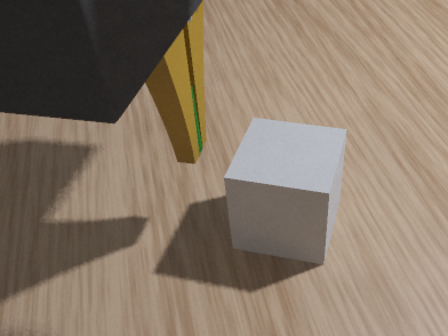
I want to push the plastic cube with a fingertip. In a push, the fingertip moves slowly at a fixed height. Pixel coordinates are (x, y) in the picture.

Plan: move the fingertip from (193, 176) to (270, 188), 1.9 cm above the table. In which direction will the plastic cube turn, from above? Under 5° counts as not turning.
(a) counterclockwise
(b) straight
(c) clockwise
b

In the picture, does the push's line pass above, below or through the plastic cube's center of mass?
Through it

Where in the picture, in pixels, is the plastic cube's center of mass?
(288, 190)
